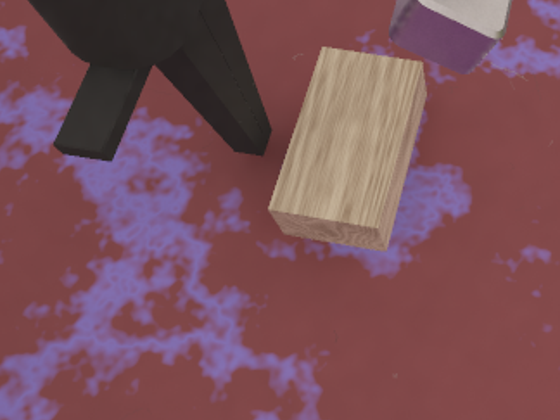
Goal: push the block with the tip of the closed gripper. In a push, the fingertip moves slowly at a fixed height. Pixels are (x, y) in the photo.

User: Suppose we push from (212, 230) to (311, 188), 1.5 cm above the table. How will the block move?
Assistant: It slides, and turns counterclockwise by about 15° (seen from above).
